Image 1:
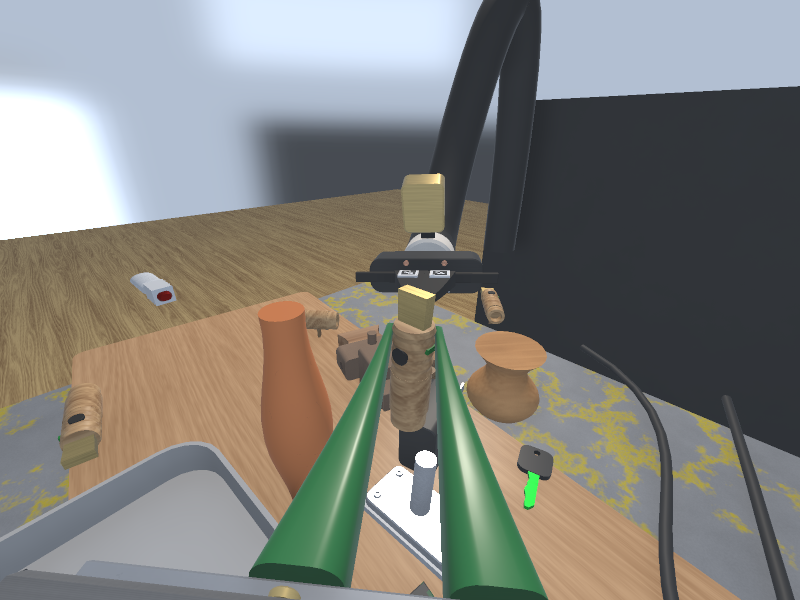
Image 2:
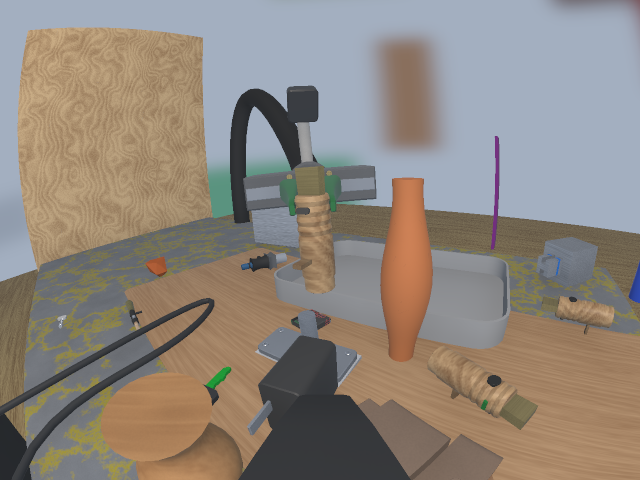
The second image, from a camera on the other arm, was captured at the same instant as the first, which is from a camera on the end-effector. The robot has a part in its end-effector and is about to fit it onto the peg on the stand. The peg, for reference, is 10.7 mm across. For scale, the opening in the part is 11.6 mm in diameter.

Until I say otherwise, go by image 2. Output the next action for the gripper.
Swing the part's rear end 4° closer to the camera, pivoting on its leading end. Move the part 10.7 mm left and 4.0 mm farther from the camera. Then slide it straight on.
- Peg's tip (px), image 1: (426, 459)
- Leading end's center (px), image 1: (408, 418)
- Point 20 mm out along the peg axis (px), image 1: (430, 427)
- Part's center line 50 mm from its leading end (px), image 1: (414, 328)
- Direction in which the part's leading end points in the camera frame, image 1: [-0.04, 0.90, 0.43]
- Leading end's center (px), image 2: (320, 287)
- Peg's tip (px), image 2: (306, 315)
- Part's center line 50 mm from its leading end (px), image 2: (312, 199)
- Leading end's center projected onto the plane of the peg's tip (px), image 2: (324, 316)
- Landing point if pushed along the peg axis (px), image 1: (404, 451)
